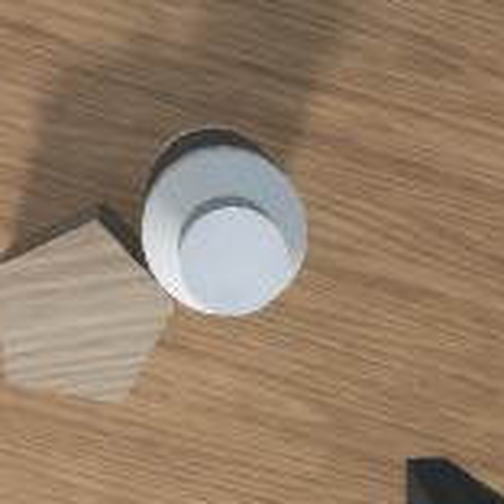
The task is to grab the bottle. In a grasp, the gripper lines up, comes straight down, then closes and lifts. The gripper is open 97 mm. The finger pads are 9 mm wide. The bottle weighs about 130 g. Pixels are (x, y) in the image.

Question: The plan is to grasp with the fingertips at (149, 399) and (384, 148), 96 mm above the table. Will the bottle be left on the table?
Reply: Yes.
